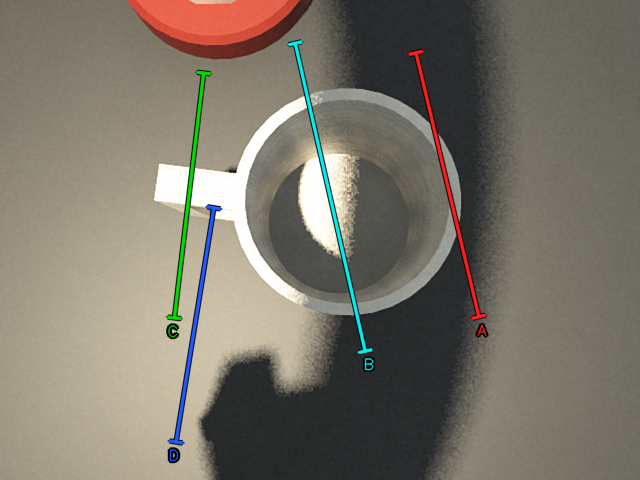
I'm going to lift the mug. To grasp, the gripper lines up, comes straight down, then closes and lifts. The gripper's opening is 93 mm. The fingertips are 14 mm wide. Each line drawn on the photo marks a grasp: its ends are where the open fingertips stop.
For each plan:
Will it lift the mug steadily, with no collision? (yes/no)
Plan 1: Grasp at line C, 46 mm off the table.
yes
